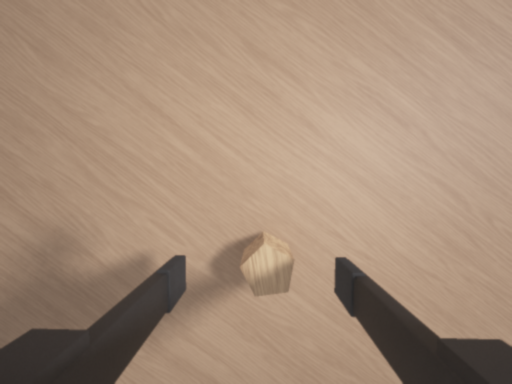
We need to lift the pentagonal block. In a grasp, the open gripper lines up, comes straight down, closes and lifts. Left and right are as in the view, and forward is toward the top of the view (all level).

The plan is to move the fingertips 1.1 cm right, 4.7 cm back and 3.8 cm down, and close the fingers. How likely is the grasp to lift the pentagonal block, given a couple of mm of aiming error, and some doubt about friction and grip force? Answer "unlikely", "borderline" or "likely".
unlikely

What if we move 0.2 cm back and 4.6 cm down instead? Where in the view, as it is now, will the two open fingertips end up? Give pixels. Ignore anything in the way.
(205, 251) and (314, 252)

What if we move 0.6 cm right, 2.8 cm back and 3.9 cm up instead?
(167, 363) and (376, 369)

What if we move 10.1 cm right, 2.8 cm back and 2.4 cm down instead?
(314, 291) and (441, 293)
